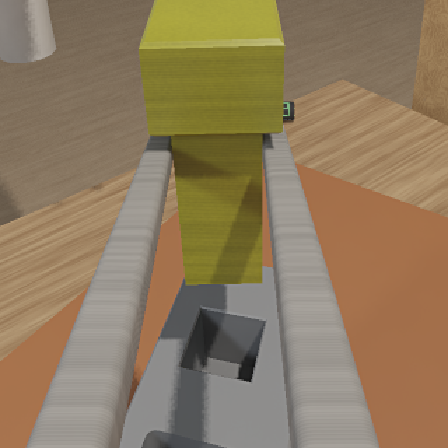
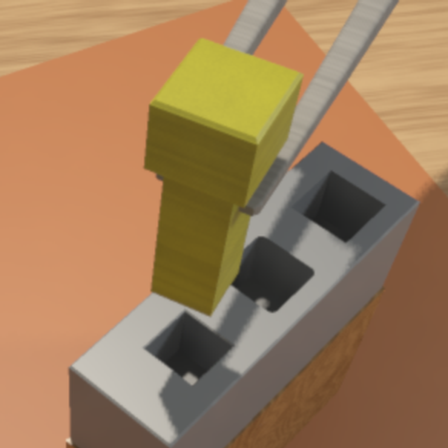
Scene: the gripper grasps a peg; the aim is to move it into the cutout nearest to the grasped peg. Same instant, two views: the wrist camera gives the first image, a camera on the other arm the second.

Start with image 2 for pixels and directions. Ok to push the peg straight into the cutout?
Not yet. Swing the peg's top 3° nearer to the camera, pivoting on its tip. Turn it 14° clockwise, as seen from its top. Move the peg 1.6 mm to the right. Then push it straight in.
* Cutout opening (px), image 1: (224, 341)
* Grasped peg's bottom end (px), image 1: (224, 254)
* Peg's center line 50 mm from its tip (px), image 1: (216, 94)
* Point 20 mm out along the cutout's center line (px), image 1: (221, 292)
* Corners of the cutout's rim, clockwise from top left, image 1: (201, 307), (265, 319), (250, 380), (180, 365)
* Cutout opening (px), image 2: (188, 346)
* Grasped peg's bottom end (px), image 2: (194, 281)
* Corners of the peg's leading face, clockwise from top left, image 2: (179, 248), (238, 272), (210, 317), (150, 291)
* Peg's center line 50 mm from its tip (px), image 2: (217, 149)
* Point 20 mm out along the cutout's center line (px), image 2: (195, 310)
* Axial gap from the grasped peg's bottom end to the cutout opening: 33.6 mm
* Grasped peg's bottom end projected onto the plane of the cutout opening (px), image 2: (183, 346)
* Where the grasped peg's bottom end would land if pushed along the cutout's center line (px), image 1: (229, 339)
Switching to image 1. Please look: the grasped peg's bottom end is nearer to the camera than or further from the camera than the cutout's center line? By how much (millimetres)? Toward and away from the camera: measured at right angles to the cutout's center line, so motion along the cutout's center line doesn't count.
Further, 0.5 mm
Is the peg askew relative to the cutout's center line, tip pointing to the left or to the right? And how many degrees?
Left, 1°
